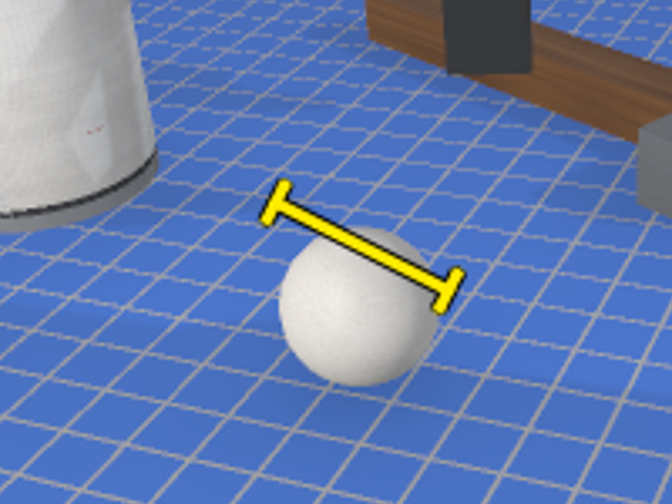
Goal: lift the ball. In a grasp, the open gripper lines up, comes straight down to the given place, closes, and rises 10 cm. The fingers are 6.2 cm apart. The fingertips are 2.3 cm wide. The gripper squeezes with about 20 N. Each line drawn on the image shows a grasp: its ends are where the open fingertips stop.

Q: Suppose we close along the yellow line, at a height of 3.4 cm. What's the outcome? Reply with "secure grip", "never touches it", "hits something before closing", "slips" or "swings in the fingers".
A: slips
